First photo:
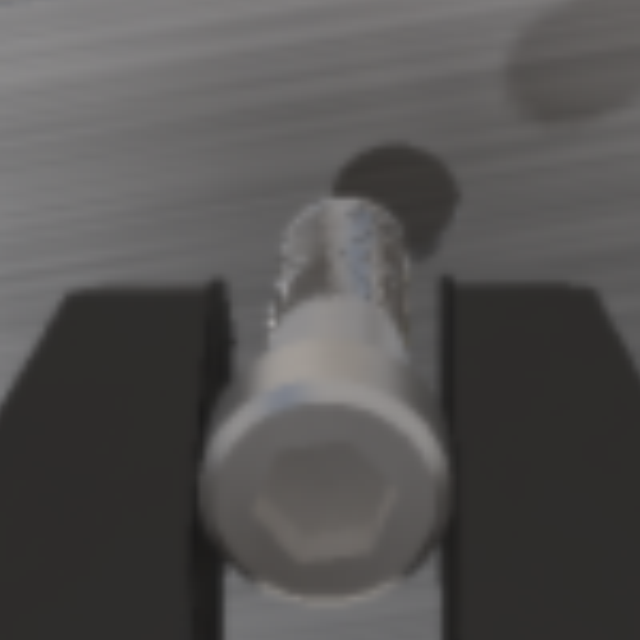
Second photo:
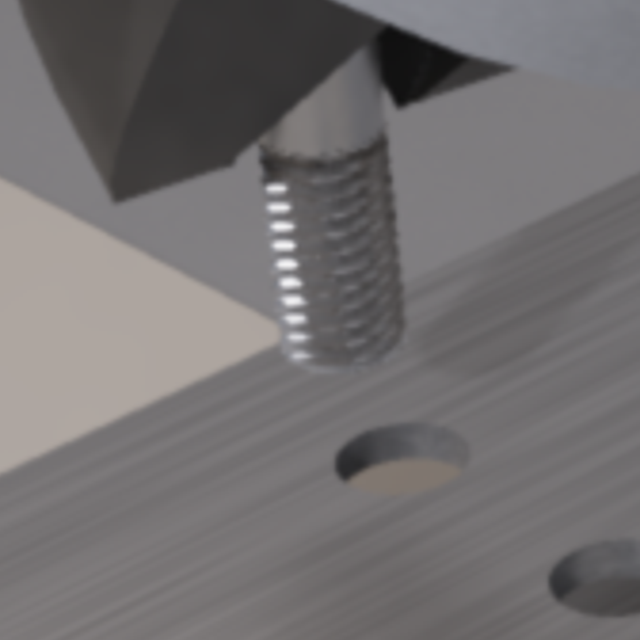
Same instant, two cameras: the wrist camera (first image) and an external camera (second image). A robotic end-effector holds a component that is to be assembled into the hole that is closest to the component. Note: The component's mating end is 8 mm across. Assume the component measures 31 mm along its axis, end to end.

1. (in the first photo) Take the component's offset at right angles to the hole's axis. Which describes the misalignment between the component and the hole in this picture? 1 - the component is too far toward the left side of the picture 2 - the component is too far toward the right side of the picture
1
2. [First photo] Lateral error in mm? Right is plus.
-3.0 mm
